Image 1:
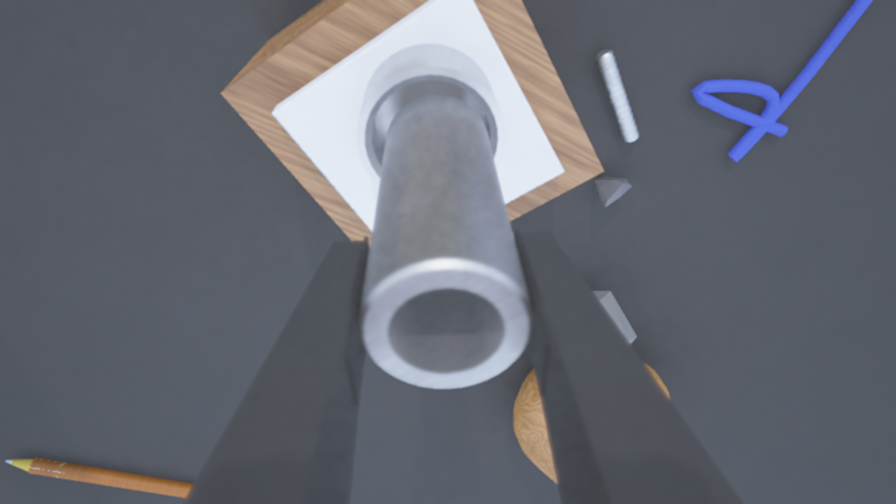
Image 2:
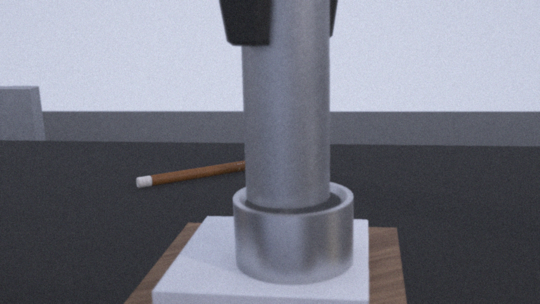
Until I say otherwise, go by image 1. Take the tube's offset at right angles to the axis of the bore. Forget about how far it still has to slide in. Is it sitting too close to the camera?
No
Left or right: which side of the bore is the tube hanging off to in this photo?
right
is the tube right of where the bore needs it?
yes
